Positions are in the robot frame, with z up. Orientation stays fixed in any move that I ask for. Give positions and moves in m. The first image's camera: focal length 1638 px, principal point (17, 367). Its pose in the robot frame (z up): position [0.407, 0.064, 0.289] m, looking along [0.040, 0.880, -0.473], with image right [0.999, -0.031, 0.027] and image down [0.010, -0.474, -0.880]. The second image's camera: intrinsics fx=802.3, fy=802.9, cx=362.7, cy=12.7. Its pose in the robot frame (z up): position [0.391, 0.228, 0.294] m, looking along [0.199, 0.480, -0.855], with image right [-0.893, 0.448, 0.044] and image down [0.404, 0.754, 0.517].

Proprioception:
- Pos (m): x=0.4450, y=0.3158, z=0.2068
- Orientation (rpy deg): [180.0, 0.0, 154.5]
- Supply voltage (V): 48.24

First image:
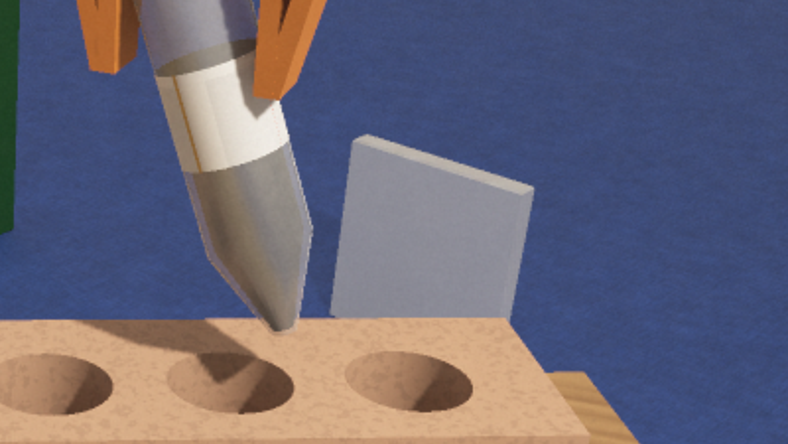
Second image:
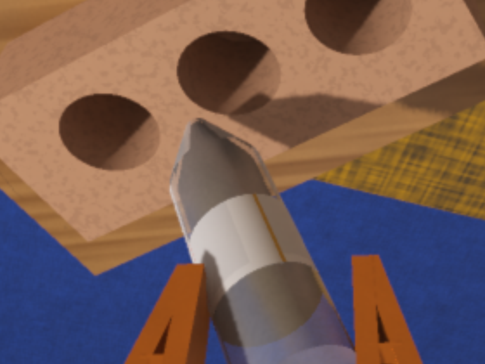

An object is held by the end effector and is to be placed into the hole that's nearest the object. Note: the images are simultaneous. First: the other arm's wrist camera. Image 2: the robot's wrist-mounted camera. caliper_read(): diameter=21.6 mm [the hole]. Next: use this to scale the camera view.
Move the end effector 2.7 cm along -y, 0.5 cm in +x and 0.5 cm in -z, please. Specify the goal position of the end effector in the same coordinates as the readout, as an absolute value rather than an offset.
x=0.4500, y=0.2888, z=0.2018
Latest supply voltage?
48.24 V
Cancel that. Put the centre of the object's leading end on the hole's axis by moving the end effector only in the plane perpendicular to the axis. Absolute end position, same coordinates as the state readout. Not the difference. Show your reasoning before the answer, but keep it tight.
Now at x=0.4450, y=0.3158, z=0.2068
Move by x=-0.0090, y=-0.0036, z=0.0000
x: 0.4450 - 0.0090 = 0.4360
y: 0.3158 - 0.0036 = 0.3122
z: 0.2068 + 0.0000 = 0.2068
=> x=0.4360, y=0.3122, z=0.2068
